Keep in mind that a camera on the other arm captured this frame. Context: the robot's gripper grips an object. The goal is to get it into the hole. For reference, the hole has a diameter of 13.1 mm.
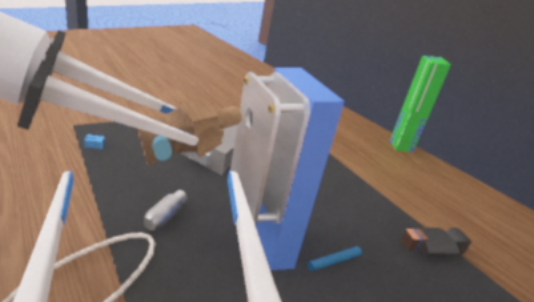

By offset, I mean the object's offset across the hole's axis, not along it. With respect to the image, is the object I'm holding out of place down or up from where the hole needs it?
up

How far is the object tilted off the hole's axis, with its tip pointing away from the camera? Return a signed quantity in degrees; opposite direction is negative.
-3

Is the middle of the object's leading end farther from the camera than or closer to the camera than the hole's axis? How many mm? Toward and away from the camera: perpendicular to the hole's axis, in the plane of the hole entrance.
Hard to tell from this view: somewhere between 4.0 mm closer and 7.0 mm farther. A closer look or another angle would help.

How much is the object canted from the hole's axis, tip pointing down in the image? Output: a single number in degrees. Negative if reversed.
-15

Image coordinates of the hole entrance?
[249, 118]

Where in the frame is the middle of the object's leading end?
[239, 114]

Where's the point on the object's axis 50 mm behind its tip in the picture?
[167, 134]

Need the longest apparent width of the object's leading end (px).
15 px

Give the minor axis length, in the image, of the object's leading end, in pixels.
4 px

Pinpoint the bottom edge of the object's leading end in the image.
[240, 121]

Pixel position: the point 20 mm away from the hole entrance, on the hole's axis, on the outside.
[219, 118]

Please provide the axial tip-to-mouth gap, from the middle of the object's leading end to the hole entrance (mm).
5.1 mm

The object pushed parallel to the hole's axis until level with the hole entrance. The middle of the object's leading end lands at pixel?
[246, 114]

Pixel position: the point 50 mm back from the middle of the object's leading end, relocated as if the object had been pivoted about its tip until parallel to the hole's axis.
[165, 115]

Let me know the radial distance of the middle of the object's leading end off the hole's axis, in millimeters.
5.7 mm
